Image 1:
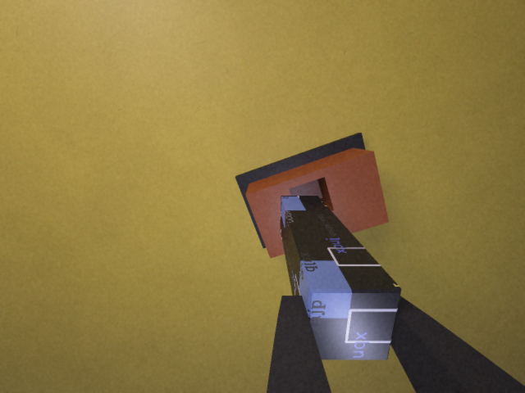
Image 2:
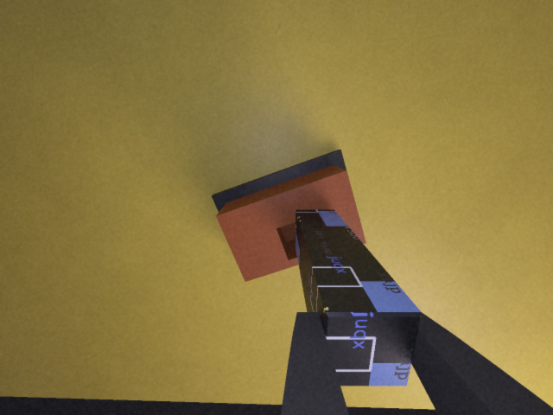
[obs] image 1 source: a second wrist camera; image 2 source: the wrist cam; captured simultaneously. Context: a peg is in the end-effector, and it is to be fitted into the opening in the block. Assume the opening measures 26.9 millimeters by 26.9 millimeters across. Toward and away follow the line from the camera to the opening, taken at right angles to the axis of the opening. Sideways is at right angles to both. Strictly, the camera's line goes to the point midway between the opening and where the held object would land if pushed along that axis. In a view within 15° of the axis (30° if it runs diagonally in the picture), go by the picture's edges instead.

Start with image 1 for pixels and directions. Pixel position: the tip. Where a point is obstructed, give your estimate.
[298, 212]
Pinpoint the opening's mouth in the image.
[311, 199]
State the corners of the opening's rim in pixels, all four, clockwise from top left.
[288, 188], [324, 176], [333, 210], [299, 221]
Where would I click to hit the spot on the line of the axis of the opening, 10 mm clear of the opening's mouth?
[314, 203]
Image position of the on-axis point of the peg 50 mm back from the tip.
[313, 244]
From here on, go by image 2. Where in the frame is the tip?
[314, 227]
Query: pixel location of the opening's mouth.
[299, 239]
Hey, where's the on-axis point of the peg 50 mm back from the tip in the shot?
[329, 262]
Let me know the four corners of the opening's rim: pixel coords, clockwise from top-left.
[276, 228], [312, 216], [322, 249], [288, 260]
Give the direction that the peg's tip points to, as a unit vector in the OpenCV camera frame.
[0.00, -0.27, 0.96]
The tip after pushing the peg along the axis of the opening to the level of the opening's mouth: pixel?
[313, 226]
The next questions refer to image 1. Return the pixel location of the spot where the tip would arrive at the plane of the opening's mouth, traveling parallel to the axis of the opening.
[297, 211]
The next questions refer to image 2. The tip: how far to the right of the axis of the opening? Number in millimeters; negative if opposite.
12.4
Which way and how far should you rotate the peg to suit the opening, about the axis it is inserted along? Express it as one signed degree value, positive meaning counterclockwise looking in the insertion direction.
+20°
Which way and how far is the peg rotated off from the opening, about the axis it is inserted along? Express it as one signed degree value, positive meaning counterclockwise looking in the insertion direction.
-20°
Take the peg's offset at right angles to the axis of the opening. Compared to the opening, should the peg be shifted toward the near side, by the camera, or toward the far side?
Toward the far side, 5.5 mm.
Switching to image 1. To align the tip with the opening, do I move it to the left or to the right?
Right
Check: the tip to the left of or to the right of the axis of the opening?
Left
